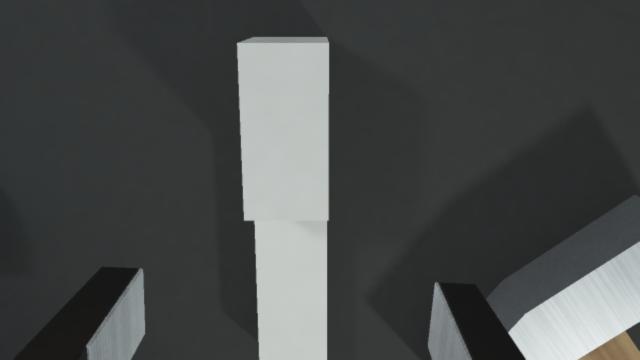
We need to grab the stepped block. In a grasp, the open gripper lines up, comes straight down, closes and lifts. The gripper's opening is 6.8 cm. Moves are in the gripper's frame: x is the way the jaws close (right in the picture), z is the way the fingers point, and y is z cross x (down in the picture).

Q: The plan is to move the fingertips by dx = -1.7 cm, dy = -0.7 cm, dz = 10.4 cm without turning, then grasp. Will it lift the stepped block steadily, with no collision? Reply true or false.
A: true
